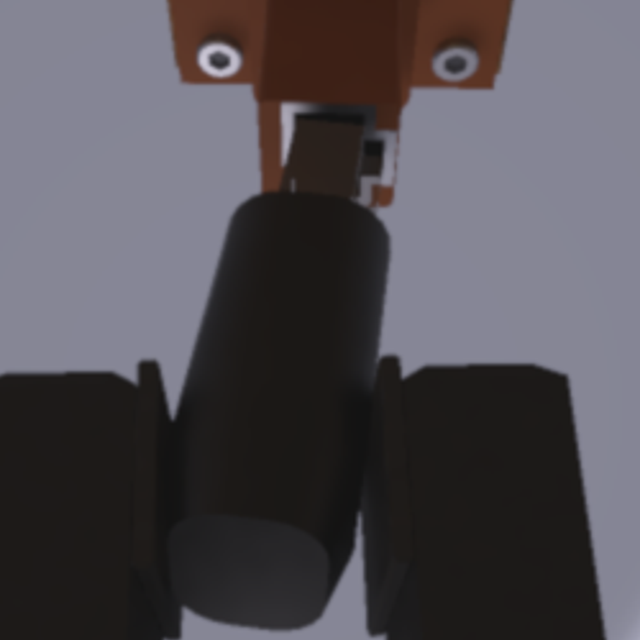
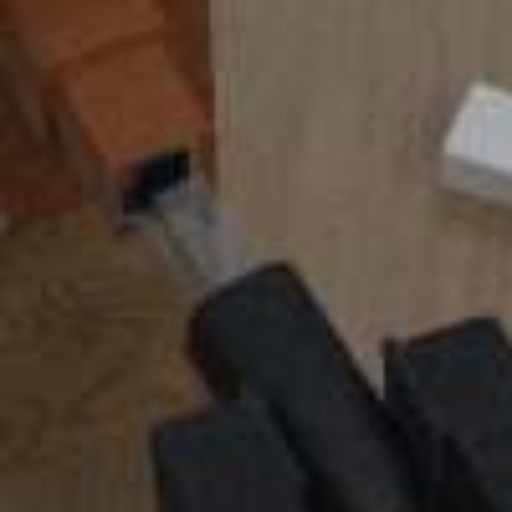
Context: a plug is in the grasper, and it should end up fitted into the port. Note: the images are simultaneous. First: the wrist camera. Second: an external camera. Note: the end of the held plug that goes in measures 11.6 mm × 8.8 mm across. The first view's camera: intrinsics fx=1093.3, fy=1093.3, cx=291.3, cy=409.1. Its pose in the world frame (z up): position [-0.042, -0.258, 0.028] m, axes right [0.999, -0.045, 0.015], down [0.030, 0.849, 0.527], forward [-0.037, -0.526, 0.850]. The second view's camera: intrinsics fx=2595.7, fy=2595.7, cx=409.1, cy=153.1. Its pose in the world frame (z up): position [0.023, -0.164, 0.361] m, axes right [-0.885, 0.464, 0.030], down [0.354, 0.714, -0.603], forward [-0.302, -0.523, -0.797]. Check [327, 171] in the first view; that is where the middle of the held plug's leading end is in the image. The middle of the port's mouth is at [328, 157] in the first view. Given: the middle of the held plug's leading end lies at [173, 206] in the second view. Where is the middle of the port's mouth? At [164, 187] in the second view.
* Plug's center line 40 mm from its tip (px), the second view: [347, 479]
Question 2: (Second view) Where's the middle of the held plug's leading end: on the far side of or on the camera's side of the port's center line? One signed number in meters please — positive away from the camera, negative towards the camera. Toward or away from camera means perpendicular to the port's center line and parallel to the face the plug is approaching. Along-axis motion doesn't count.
+0.0007
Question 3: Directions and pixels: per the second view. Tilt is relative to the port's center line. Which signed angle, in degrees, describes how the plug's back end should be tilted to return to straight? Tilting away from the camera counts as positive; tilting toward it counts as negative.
-11°
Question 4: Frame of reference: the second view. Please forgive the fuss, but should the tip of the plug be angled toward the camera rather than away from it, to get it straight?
No
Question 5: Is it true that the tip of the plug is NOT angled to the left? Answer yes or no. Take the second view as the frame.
no
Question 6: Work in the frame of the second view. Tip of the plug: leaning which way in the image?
Left
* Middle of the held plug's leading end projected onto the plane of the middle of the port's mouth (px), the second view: [164, 190]
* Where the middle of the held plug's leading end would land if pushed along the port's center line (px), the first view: [327, 151]
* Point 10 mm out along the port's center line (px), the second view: [199, 247]
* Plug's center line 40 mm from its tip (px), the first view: [265, 485]
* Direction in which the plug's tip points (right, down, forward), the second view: [-0.53, -0.78, 0.34]
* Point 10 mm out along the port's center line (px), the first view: [325, 232]
